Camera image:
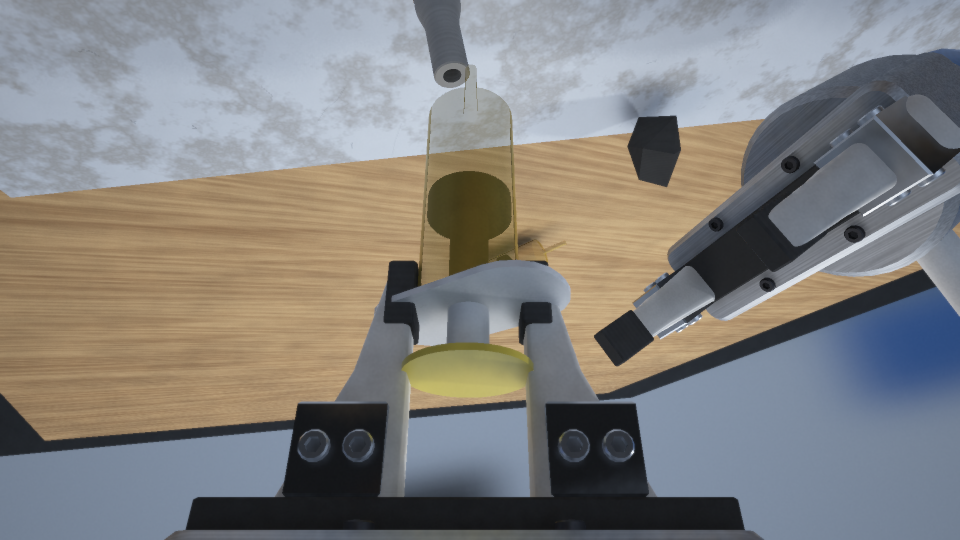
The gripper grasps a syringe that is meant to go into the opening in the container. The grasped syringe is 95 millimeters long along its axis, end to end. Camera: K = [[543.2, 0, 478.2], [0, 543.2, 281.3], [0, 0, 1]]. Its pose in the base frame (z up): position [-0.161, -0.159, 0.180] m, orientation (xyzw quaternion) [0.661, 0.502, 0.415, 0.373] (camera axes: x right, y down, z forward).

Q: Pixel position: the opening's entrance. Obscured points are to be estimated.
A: (452, 75)

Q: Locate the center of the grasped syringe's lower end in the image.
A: (471, 68)

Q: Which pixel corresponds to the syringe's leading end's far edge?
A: (471, 73)

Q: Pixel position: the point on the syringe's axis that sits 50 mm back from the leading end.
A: (469, 202)

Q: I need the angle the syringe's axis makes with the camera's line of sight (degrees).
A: 38°

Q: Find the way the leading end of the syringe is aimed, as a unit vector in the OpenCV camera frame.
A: [0.00, -0.86, 0.51]

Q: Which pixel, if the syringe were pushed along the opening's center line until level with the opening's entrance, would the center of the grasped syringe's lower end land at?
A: (469, 63)

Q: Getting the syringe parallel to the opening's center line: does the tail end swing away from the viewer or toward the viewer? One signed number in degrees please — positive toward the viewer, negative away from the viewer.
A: -9

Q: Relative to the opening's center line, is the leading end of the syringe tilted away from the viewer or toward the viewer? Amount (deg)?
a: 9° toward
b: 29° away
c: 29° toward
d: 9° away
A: d

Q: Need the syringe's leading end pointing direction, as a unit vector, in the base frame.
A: [0.16, 0.15, -0.98]

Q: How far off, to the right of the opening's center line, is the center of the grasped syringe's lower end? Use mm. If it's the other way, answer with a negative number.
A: 5.9

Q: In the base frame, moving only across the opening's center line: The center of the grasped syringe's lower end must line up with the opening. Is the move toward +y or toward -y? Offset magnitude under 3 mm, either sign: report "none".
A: -y

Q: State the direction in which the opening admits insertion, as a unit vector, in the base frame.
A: [0.00, 0.00, -1.00]

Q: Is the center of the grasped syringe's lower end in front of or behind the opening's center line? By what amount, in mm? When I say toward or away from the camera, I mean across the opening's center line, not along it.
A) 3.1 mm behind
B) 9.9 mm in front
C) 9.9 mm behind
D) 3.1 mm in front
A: D

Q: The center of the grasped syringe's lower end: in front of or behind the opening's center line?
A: In front

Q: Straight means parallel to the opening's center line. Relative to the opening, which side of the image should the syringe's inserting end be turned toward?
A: Left

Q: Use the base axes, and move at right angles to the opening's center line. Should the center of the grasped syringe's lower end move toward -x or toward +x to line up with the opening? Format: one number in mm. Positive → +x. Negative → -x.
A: 3.0
